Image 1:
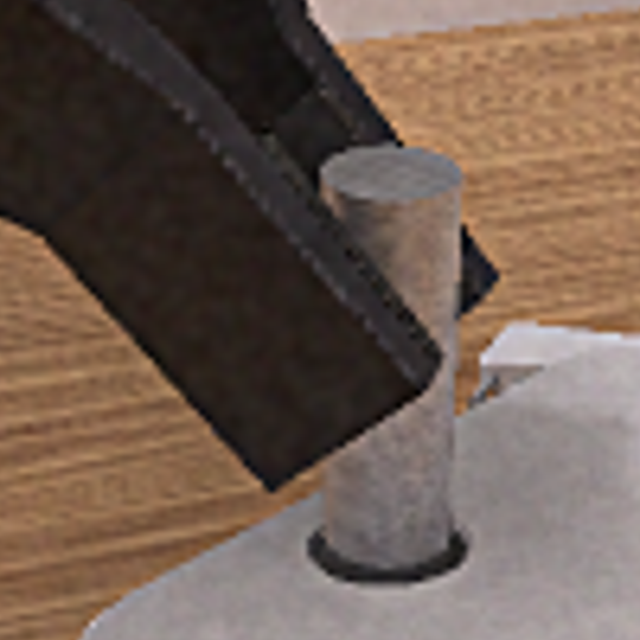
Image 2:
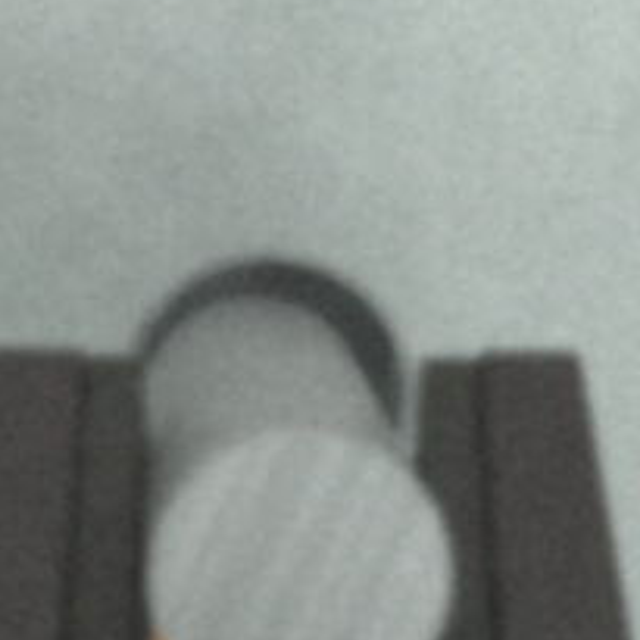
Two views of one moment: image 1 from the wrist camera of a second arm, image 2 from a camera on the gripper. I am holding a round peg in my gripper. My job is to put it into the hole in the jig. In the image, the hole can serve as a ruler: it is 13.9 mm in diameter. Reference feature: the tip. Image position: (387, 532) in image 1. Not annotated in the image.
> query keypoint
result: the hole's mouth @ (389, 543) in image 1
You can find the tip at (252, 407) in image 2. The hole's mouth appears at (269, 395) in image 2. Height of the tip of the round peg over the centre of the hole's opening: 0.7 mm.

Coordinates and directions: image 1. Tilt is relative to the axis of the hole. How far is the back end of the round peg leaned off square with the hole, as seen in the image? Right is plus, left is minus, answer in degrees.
3°

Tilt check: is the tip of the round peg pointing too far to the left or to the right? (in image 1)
left
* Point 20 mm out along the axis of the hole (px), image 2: (266, 509)
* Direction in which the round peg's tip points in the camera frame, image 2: [-0.07, -0.11, 0.99]

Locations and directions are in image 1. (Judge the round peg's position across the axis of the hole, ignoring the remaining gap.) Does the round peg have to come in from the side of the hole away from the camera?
Yes

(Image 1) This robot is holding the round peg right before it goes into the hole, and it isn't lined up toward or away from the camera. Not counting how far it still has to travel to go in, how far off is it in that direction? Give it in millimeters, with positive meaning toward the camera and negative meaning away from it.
-0.9 mm
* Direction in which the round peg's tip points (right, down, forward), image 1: [-0.02, 0.84, 0.55]
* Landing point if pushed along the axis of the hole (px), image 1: (387, 538)
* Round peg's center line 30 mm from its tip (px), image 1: (391, 227)
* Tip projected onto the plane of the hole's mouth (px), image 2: (253, 404)
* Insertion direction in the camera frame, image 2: [0.00, -0.18, 0.98]

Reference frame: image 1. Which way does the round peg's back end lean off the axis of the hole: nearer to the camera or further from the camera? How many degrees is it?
Nearer, 5°
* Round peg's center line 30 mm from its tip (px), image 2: (292, 548)
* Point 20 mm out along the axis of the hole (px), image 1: (381, 340)

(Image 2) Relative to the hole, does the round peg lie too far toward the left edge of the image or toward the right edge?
It lies too far toward the left edge.

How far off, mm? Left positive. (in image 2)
0.8 mm
